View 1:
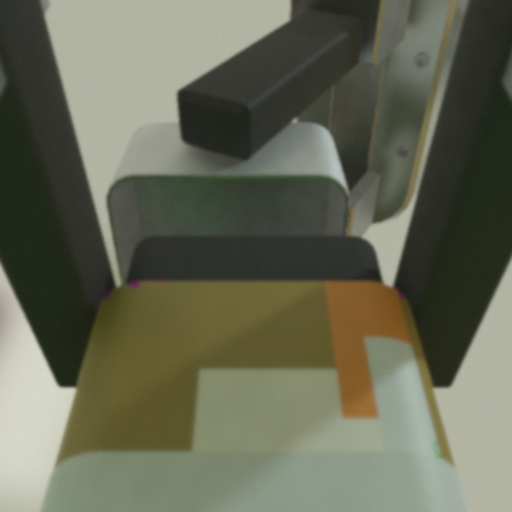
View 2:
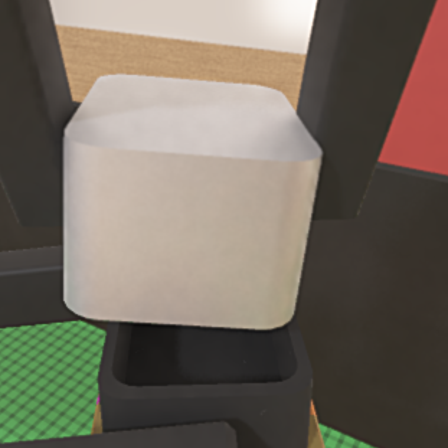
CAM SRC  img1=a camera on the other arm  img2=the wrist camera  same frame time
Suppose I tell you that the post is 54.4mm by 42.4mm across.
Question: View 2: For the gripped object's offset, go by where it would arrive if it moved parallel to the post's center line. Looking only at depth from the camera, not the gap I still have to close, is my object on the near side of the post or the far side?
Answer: It's on the far side.
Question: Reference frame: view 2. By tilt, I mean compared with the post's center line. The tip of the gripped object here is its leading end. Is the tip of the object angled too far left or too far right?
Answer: Too far left
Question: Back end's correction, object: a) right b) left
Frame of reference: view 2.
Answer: b
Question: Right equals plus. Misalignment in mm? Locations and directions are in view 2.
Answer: -4.7 mm
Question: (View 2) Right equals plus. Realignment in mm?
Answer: 4.7 mm
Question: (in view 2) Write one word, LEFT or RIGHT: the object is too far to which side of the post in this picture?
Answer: LEFT
